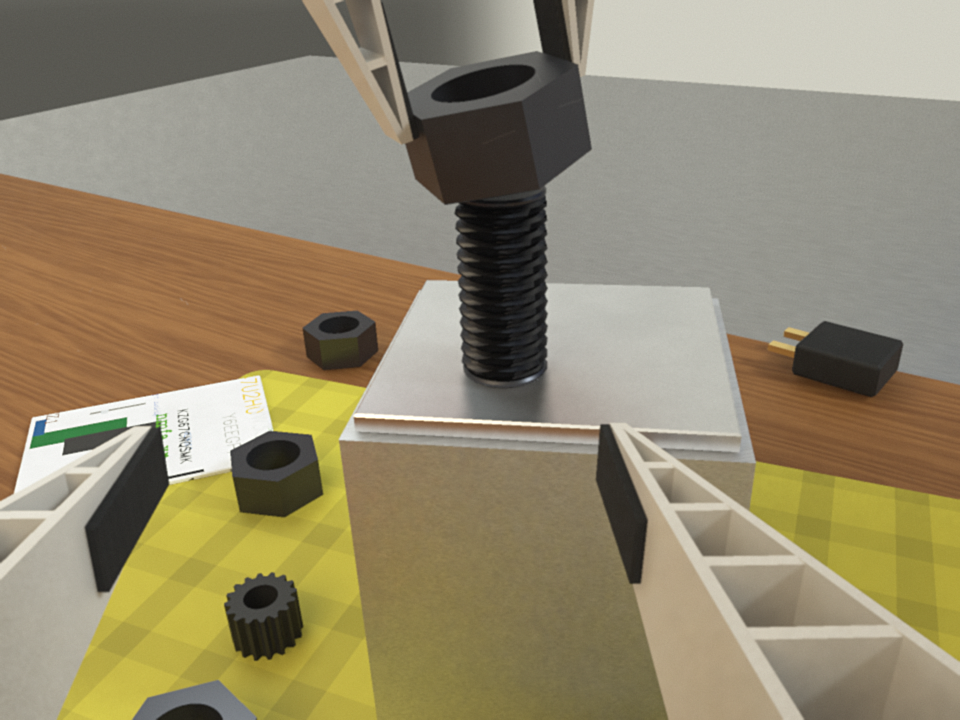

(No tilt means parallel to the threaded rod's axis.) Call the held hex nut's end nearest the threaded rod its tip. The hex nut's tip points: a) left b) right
b
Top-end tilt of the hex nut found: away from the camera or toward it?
The top end is tilted 5° toward the camera.
